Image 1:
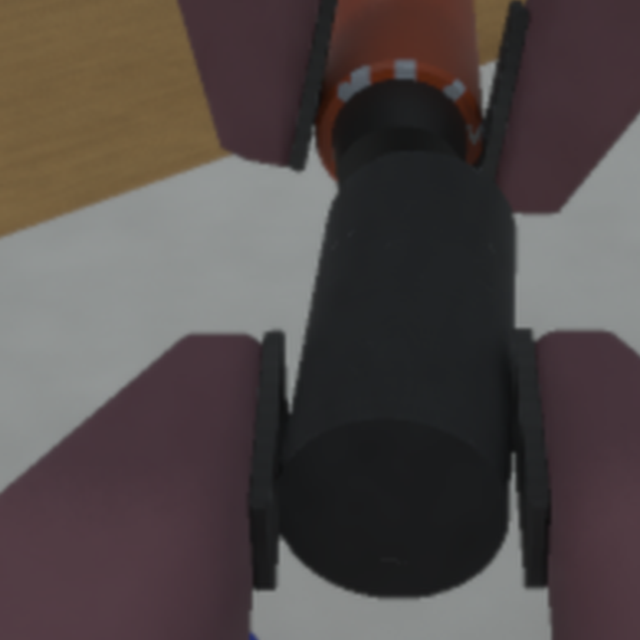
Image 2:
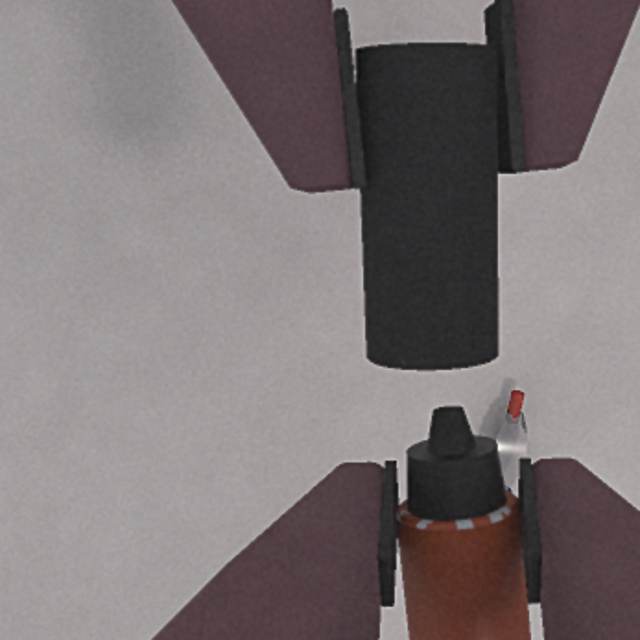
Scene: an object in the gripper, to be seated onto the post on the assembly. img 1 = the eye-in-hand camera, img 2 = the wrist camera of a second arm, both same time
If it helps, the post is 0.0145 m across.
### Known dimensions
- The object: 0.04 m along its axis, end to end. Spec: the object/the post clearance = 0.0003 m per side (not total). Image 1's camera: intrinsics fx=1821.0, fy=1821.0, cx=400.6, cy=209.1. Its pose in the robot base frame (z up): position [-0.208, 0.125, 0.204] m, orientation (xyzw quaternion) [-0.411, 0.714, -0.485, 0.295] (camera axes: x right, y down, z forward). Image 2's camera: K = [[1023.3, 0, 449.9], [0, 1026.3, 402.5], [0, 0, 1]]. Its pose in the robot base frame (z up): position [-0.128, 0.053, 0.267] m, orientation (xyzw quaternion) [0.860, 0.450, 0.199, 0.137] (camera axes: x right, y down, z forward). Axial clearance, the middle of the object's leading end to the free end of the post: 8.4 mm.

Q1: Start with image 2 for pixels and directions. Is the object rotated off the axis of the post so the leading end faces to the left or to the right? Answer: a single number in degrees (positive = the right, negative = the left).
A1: -4
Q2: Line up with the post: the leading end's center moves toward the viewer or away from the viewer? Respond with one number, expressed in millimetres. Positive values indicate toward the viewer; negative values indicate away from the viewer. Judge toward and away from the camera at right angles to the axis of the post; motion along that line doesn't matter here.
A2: -3.3
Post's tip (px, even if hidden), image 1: (400, 211)
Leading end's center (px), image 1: (421, 232)
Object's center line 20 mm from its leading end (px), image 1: (407, 358)
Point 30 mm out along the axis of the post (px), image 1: (402, 404)
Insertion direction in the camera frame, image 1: [-0.01, -0.55, 0.84]
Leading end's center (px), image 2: (432, 356)
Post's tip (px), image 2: (448, 409)
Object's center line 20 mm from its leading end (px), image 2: (429, 206)
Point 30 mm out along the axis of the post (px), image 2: (427, 192)
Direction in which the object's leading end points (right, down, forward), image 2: [0.02, 0.97, 0.25]
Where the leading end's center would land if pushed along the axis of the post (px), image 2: (438, 416)
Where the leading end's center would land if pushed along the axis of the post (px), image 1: (420, 184)
